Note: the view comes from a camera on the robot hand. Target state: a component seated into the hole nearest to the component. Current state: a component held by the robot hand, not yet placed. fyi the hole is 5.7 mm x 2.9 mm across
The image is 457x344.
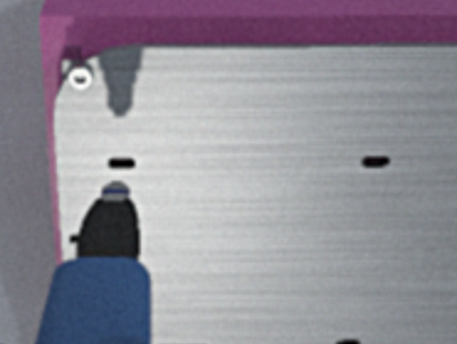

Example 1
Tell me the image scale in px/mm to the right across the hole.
5.1

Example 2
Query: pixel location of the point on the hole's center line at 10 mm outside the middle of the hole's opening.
[120, 195]

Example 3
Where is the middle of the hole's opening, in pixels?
[121, 163]

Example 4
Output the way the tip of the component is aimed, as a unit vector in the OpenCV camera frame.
[0.00, -0.19, 0.98]

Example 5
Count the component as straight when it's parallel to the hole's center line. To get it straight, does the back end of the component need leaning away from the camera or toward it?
Away from the camera

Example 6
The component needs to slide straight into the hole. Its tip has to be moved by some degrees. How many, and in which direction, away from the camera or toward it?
13 degrees, toward the camera.

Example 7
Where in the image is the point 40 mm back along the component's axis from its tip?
[100, 316]

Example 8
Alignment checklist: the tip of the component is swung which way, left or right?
right

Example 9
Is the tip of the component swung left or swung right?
It's swung right.

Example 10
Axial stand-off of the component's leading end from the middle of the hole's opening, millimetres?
11 mm

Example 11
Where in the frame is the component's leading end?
[116, 183]

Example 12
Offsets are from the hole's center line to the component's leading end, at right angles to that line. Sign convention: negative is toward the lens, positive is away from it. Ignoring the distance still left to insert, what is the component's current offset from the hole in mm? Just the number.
-3

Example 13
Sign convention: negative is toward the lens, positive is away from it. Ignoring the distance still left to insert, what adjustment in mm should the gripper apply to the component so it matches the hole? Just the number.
3
